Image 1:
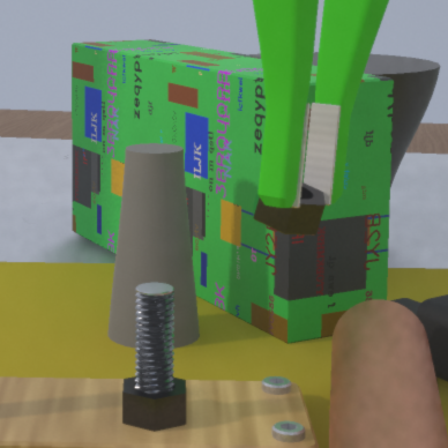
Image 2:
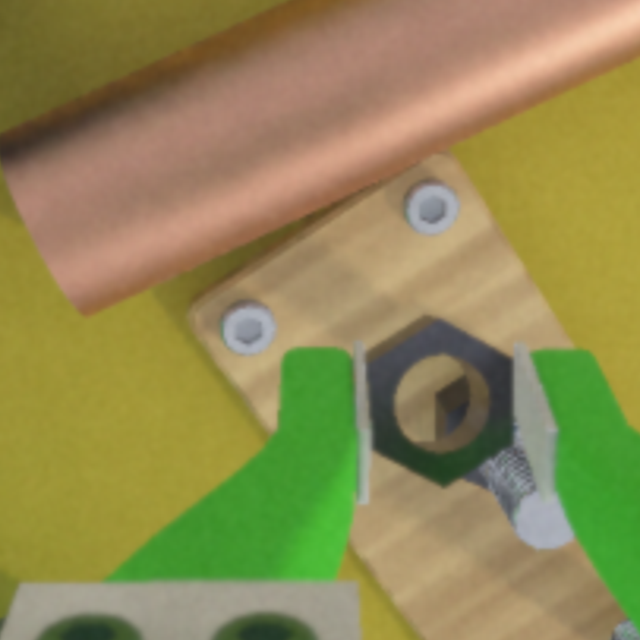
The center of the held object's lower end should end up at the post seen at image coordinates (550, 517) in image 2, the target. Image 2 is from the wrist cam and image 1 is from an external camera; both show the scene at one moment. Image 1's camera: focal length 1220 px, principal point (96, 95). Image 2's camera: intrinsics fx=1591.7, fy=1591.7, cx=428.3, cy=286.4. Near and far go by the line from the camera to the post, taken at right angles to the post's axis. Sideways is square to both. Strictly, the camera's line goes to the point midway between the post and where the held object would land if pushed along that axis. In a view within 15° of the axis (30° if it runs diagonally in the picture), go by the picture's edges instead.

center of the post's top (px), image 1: (154, 287)
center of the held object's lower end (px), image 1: (283, 220)
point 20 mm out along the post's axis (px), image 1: (155, 190)
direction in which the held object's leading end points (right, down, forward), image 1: [-0.22, 0.93, 0.30]
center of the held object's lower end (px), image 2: (425, 396)
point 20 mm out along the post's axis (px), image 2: (610, 614)
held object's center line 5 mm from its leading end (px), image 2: (438, 401)
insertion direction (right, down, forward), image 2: [-0.21, -0.31, 0.93]
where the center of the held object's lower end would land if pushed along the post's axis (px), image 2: (397, 344)
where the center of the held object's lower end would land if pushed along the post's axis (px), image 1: (282, 284)

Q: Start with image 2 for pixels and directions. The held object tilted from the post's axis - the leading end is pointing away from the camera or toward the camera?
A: away

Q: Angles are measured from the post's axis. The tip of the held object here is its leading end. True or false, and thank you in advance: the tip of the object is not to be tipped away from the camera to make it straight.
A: True

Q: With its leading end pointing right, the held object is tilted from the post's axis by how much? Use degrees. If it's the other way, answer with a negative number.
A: -9

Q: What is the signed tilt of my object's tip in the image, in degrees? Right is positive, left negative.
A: -9°

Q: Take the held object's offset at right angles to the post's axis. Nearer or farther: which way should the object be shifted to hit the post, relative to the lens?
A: Farther

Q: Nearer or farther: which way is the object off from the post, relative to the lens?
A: Nearer

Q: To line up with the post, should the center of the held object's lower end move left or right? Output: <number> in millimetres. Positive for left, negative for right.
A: -4.4

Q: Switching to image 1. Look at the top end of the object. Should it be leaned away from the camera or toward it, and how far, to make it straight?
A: Away from the camera, 9 degrees

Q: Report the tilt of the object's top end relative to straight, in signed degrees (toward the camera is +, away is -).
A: +9°
